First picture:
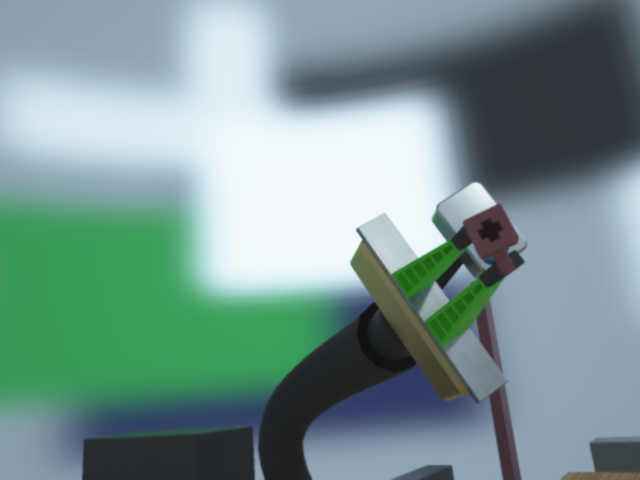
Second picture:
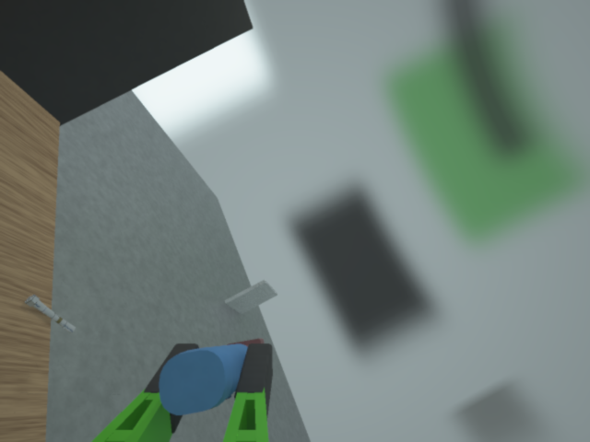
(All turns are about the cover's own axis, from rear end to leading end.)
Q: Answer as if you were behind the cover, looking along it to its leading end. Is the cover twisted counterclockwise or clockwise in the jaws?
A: counterclockwise
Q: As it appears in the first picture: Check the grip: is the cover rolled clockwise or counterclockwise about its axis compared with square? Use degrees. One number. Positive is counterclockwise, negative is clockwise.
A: -10
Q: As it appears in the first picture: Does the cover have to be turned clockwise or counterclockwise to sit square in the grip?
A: counterclockwise
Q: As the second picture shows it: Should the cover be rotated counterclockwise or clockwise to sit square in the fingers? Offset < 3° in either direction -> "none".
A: clockwise
